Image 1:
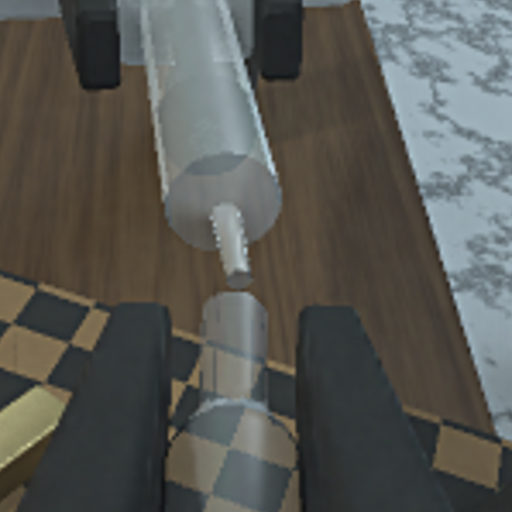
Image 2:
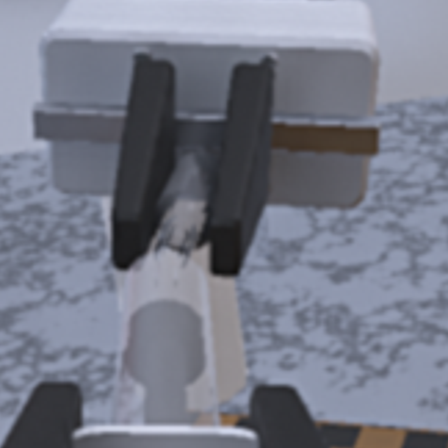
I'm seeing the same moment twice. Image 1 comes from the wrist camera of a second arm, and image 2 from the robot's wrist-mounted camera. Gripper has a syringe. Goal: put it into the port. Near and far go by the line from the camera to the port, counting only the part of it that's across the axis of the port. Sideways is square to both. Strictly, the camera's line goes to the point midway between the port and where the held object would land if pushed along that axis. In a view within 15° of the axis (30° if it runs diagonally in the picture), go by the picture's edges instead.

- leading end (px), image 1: (239, 279)
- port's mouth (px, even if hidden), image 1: (234, 314)
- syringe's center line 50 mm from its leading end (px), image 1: (200, 90)
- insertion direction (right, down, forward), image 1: [0.00, 0.56, -0.83]
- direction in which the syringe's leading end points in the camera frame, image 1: [0.13, 0.48, -0.87]
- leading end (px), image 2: (166, 253)
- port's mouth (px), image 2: (171, 253)
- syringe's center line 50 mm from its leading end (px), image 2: (165, 378)
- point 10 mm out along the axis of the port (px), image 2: (165, 269)
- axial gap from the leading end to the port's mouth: 4.8 mm
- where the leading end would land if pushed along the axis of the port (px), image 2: (168, 246)
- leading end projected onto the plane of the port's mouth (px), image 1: (239, 306)
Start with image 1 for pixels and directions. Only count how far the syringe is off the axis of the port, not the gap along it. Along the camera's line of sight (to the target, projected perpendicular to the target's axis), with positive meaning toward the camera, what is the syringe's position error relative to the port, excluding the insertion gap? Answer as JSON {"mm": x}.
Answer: {"mm": 1.5}
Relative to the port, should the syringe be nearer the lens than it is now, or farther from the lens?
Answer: Farther
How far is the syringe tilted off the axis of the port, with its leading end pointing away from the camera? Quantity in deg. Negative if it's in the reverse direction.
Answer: -5
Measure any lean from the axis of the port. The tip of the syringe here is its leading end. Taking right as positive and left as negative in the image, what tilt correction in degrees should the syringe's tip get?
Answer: -7°
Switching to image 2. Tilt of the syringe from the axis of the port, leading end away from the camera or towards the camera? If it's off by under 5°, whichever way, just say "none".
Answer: none
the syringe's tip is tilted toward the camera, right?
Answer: yes
